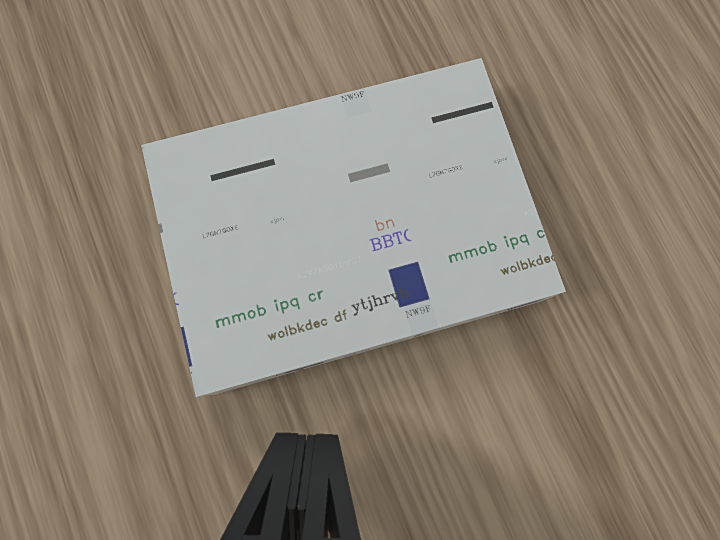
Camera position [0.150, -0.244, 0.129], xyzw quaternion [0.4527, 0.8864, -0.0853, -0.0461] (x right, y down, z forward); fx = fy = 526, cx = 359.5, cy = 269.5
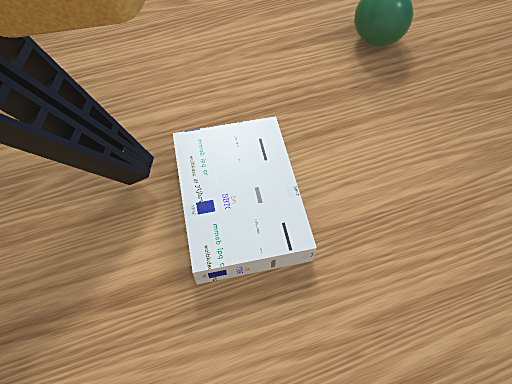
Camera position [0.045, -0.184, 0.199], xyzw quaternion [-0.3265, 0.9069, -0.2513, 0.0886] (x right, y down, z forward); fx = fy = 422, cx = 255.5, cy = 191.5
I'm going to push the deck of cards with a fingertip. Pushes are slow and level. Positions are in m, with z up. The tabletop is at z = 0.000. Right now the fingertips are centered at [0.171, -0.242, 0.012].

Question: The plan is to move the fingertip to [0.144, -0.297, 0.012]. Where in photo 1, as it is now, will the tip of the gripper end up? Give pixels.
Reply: [189, 217]

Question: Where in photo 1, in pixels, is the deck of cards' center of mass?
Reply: [348, 226]

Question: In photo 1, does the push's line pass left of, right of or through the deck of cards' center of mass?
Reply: Left of it

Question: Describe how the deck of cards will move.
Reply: It slides, and turns clockwise by about 45° (seen from above).

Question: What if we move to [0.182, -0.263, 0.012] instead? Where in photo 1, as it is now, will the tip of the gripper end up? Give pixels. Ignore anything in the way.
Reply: [197, 448]

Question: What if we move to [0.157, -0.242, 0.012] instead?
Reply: [345, 407]
